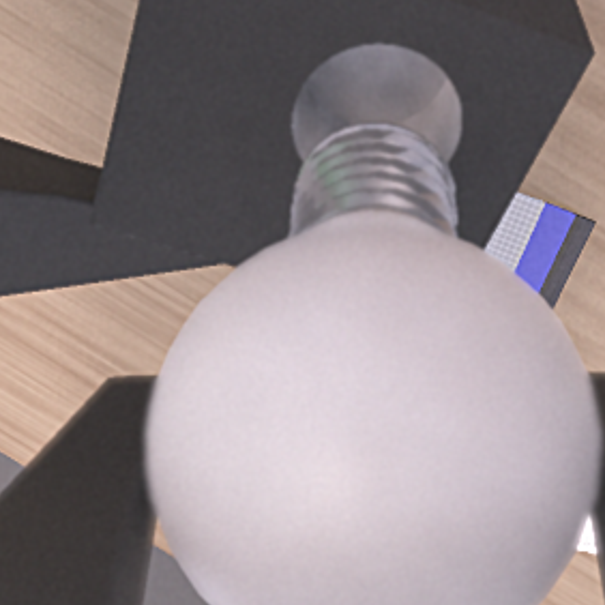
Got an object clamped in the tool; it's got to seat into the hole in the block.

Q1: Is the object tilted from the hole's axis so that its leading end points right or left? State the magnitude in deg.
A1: 1 deg right
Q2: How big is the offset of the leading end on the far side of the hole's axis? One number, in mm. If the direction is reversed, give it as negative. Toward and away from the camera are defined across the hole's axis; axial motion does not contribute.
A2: +3.1
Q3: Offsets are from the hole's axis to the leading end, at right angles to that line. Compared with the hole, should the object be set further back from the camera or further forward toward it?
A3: Further forward
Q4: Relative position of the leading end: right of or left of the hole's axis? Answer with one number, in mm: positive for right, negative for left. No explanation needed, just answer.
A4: -0.4
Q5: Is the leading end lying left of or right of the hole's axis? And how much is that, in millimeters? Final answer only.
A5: 0.4 mm left
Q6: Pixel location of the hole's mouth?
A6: (376, 126)
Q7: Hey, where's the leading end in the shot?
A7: (373, 190)
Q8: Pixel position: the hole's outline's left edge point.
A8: (292, 129)
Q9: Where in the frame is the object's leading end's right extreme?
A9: (446, 188)
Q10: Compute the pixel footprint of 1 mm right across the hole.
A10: 9.1
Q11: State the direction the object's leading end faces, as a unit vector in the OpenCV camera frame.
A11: [0.06, -0.70, 0.71]
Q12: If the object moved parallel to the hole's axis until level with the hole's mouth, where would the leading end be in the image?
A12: (373, 151)
